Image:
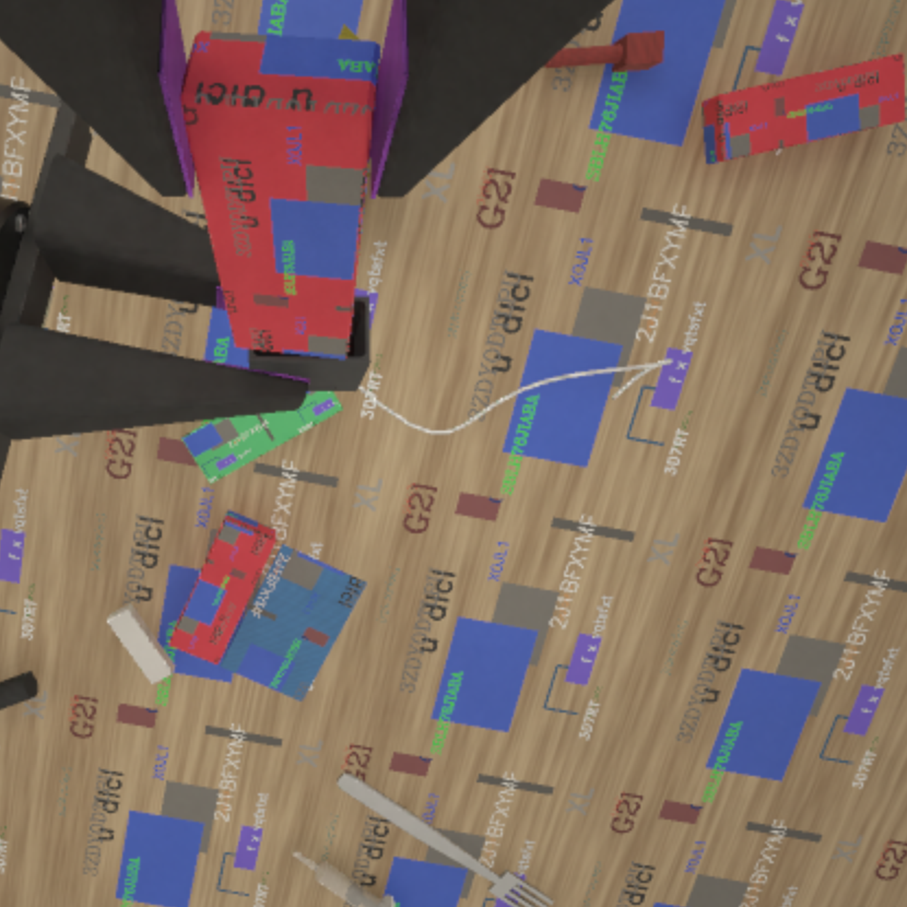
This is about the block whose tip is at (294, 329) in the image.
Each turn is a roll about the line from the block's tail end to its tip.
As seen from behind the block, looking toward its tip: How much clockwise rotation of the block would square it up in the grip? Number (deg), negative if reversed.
-8.0
